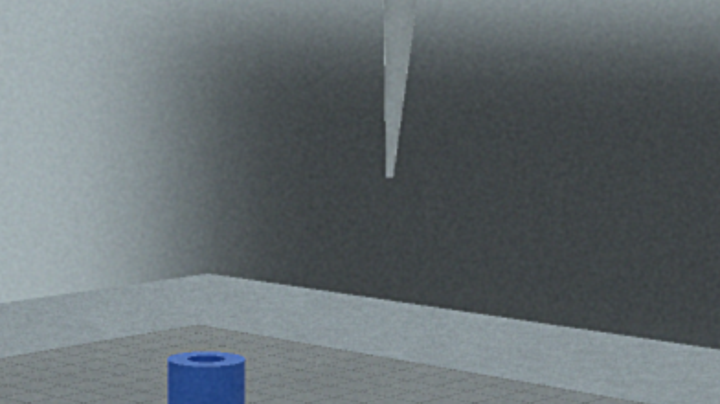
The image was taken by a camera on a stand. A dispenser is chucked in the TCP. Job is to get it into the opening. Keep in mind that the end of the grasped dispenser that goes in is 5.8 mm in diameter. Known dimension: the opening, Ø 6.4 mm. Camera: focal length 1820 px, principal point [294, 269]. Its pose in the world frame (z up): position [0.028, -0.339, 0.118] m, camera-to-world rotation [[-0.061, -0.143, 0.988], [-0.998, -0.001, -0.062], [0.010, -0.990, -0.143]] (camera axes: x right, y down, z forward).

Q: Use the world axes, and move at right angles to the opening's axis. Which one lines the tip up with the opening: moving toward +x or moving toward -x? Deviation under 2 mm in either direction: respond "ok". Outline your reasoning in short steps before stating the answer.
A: Move to the right ≈ -29.8 mm, along [-0.06, -1.00, 0.00]
Move away from the viewer ≈ 5.8 mm, along [1.00, -0.06, 0.00]
x: -29.8 × -0.06 + 5.8 × 1.0 = 7.6 mm
Answer: +x
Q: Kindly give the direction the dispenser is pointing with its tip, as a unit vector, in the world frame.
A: [0.02, 0.04, -1.00]
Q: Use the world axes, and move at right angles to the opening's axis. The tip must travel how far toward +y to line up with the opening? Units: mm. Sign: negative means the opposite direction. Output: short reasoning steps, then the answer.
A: Move to the right ≈ -29.8 mm, along [-0.06, -1.00, 0.00]
Move away from the viewer ≈ 5.8 mm, along [1.00, -0.06, 0.00]
y: -29.8 × -1.0 + 5.8 × -0.06 = 29.5 mm
Answer: 29.5
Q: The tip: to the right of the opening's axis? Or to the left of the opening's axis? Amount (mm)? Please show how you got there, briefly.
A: Tip at [389, 177], opening at [206, 358]
Gap along the axis ≈ 31.3 mm
Pushed straight in, it lands at [386, 367]
Its miss has a component of 180.1 px to the right
Scale that way ≈ 6.05 px/mm
Offset = 180.1 / 6.05 = 29.8 mm
Answer: right, 29.8 mm
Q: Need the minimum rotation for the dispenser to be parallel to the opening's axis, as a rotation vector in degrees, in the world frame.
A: [-2, 1, 0]
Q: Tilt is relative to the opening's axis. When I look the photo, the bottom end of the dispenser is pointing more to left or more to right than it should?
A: left
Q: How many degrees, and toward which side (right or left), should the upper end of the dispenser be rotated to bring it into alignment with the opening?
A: 2° to the left
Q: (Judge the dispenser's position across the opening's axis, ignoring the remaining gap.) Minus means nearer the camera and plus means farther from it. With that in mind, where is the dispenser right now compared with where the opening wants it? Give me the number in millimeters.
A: -5.8 mm
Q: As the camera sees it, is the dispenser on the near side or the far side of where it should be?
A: the near side
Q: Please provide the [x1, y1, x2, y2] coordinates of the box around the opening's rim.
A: [187, 355, 225, 362]
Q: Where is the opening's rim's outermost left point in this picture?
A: [187, 358]
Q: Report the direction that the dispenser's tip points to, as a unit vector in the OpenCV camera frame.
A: [-0.05, 0.99, 0.16]
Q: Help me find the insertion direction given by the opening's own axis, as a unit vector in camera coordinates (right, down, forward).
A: [-0.01, 0.99, 0.14]
